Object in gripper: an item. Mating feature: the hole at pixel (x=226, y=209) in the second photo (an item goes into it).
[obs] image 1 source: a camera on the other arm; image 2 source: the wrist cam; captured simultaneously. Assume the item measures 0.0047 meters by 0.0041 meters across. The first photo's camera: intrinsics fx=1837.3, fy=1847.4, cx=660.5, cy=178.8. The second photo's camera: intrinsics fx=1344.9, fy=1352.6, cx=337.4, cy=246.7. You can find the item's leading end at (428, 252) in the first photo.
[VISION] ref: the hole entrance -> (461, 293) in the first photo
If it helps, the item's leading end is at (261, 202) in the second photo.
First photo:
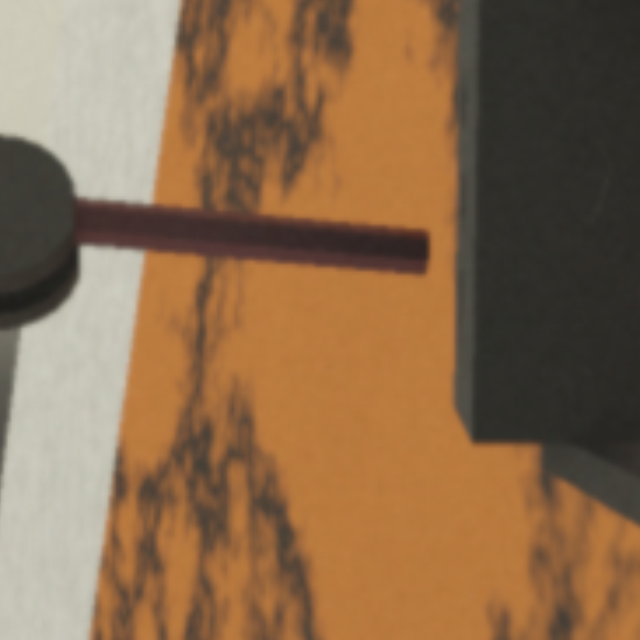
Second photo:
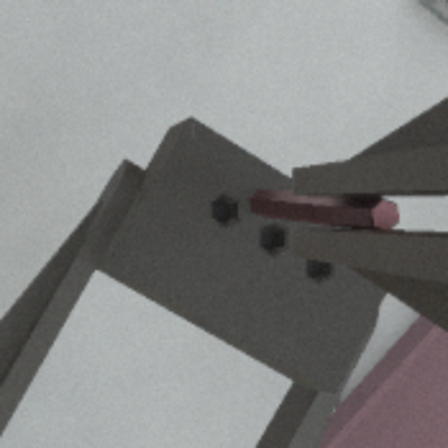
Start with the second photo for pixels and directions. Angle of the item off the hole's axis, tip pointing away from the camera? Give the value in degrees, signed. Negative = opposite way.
-1

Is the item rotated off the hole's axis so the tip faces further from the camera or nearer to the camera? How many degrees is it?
1° nearer

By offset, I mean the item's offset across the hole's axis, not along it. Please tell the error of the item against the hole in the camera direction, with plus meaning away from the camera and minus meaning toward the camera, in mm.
+5.1 mm

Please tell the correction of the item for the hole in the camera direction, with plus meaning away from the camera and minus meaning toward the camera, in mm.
-5.1 mm

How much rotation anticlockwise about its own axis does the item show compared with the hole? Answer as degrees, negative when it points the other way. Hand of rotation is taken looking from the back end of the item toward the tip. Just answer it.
11

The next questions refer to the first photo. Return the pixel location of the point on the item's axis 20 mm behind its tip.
(224, 234)

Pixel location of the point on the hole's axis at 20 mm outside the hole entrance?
(255, 292)

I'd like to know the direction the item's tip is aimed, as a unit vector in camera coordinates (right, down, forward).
[0.97, 0.10, 0.23]

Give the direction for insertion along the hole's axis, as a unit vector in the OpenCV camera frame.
[0.98, 0.01, 0.17]

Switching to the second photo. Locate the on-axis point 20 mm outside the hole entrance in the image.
(261, 202)

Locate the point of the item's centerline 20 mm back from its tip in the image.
(305, 207)

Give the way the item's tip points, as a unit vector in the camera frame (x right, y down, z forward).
[-0.38, -0.06, 0.92]

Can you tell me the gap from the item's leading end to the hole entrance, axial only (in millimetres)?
3.2

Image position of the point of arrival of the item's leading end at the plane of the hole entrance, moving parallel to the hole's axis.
(255, 204)

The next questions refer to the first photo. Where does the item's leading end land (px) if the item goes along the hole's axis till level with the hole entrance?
(459, 253)

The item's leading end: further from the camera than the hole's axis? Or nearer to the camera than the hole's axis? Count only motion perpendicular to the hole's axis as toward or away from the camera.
Further

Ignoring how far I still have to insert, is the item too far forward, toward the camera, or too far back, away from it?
It's too far back.
